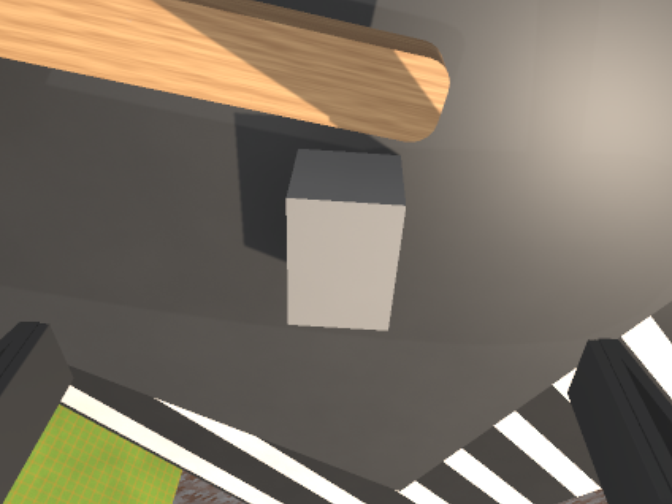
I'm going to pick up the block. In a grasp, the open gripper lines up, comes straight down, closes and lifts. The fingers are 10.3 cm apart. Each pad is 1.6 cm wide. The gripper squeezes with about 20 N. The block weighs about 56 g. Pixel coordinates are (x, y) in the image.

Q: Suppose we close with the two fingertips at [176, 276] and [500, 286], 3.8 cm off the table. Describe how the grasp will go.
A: The fingers miss it, and close on air.
